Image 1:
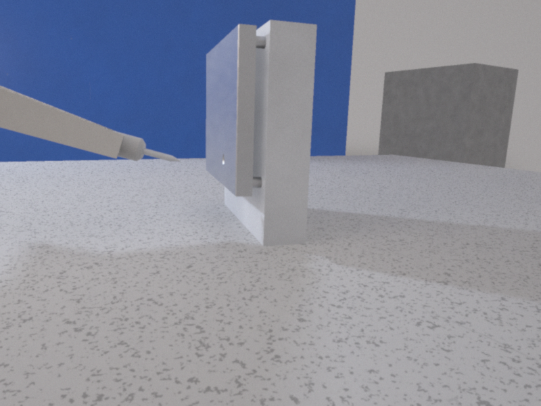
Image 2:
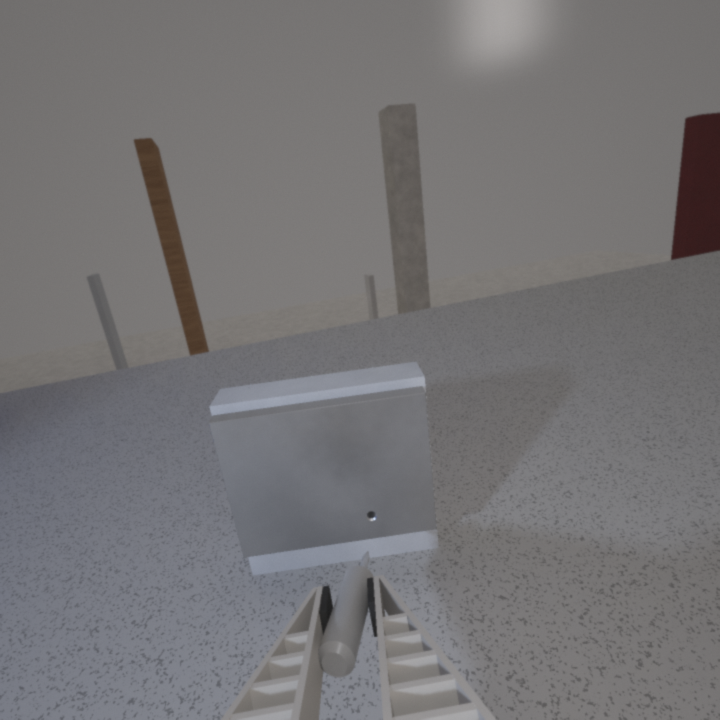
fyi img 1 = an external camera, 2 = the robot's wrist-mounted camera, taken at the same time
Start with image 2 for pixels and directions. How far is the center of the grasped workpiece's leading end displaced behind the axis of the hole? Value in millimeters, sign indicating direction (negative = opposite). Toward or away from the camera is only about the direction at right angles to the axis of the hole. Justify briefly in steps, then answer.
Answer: Image 2: tip at (367,551), hole at (371,515)
Image 1: tip at (180,161), hole at (223,159)
Let g be the gap along the axis, d the offset away from image 2's camera, and s the offset to the right in image 2
s ≈ -3.5 mm
In image 2 it looks 14.0 mm out along the axis: 0.62 g + 0.78 d + 0.01 s = 14.0
In image 1 it looks 21.4 mm out along the axis: 0.98 g + 0.02 d - 0.18 s = 21.4
Solving: g = 21.2 mm, d = 1.2 mm
Final answer: 1.2
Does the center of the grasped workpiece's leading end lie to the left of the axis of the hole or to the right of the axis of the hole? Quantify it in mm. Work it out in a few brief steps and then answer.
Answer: Tip at (367,551), hole at (371,515)
Gap along the axis ≈ 21.1 mm
Pushed straight in, it lands at (364,519)
Its miss has a component of 7.5 px to the left
Scale that way ≈ 2.12 px/mm
Offset = 7.5 / 2.12 = 3.5 mm
Final answer: 3.5 mm left
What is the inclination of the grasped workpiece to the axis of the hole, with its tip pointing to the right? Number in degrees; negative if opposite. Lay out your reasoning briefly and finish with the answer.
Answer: Tip at (367,551)
50 mm back along its center line: (343,635)
If it were straight, that would be at (380,665)
The difference has a component of 33.4 px to the left
At about 3.15 px/mm, that's 33.4 / 3.15 = 10.6 mm
Its rear end leans asin(10.6 / 50) = 12° that way, so its tip points to the right
Final answer: 12
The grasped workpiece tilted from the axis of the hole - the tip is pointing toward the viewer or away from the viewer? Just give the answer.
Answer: Away
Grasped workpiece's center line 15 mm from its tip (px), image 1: (150,152)
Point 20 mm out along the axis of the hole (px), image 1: (183,159)
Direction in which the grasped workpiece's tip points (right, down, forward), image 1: [0.96, 0.25, 0.12]
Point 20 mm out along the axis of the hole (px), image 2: (375,546)
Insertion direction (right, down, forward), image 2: [-0.06, -0.32, 0.95]
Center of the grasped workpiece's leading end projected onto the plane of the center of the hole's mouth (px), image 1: (222,161)
